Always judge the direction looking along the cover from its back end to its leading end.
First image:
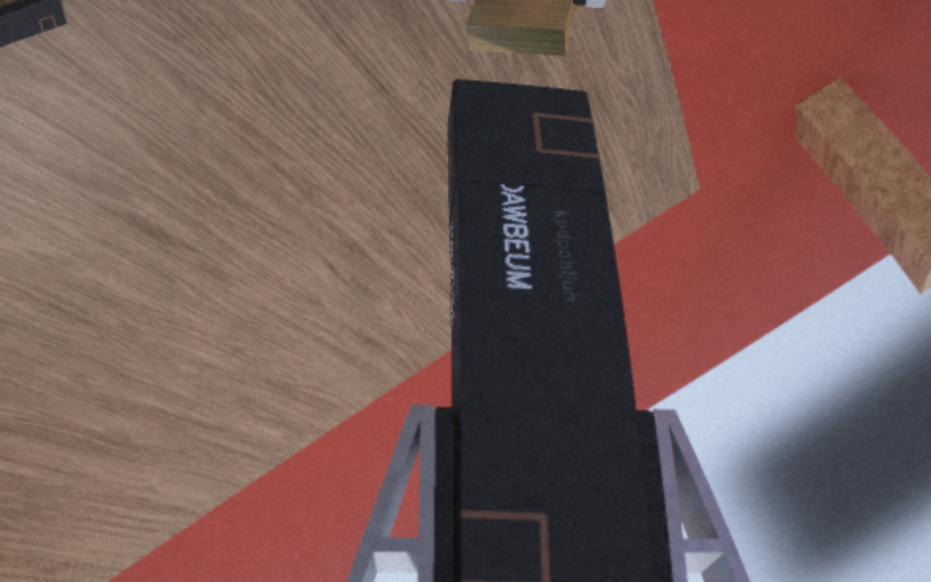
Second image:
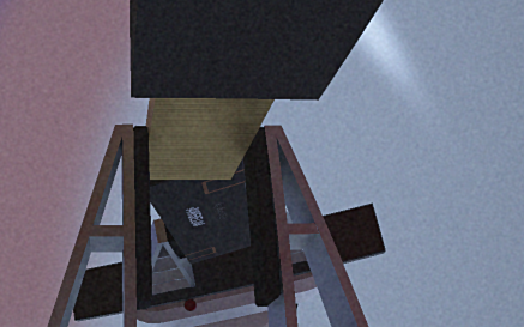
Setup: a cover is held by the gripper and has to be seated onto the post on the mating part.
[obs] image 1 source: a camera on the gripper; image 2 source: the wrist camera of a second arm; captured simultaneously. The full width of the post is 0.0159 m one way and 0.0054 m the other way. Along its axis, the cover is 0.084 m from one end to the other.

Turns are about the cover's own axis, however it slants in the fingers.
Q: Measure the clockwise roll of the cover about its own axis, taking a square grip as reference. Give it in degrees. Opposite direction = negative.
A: 4.1

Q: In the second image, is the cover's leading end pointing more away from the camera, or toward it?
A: Toward
